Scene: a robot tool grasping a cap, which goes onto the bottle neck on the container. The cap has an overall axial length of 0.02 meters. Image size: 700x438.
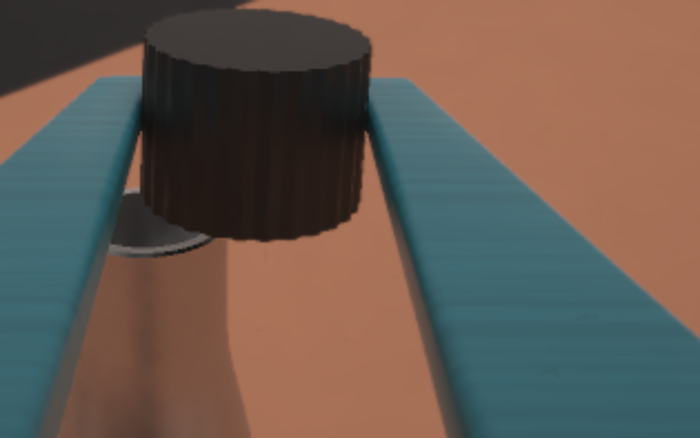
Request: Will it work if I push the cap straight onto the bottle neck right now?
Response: Not yet. Tilt the cap's tail end 2 degrees left, pivoting on its bottom. Shift the cap 13 mm left and 9 mm to the far side. Then push it straight on.
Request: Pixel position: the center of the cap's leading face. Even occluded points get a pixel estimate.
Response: (250, 192)
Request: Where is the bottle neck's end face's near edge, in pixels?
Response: (145, 253)
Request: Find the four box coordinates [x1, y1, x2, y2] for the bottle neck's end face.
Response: [72, 187, 223, 252]
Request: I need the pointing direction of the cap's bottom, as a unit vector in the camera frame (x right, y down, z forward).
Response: [-0.04, 0.97, 0.25]
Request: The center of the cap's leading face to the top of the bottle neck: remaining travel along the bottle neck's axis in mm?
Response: 8 mm
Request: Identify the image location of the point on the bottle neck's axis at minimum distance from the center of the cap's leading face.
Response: (147, 165)
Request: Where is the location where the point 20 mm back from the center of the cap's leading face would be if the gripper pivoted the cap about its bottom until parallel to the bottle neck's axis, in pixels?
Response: (250, 40)
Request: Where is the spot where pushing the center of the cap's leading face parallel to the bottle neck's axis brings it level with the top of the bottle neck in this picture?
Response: (250, 247)
